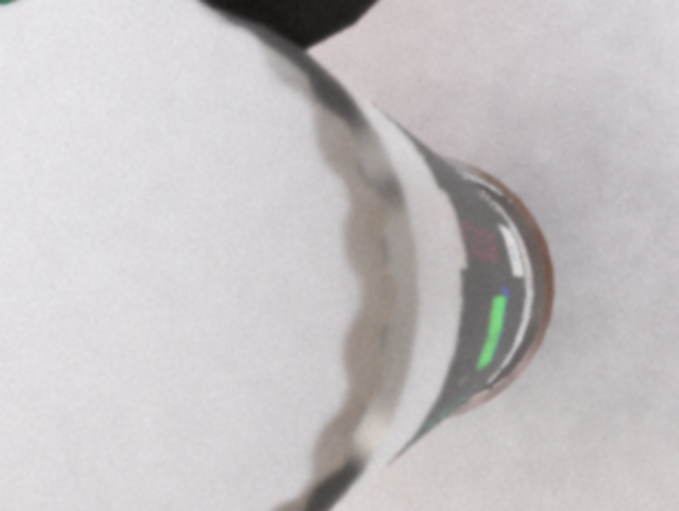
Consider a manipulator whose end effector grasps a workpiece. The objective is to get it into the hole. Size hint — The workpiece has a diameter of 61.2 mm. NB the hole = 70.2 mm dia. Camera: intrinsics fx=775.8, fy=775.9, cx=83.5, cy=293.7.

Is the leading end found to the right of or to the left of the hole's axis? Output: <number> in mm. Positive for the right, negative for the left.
3.5

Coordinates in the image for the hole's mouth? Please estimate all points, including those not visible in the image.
x=396, y=287

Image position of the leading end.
x=390, y=289

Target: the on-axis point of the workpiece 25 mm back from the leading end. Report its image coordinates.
x=363, y=289

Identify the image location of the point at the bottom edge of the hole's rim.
x=396, y=415

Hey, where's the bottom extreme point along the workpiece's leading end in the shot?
x=389, y=405

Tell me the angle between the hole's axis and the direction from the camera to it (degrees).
12

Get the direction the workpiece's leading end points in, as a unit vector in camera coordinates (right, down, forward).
[0.56, -0.01, 0.83]

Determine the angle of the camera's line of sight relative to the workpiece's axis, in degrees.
12

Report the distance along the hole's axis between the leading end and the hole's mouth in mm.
Unclear when looking along the axis: roughly 21 to 44 mm. A look from the side would settle it.

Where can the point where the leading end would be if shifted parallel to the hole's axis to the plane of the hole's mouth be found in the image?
x=410, y=289
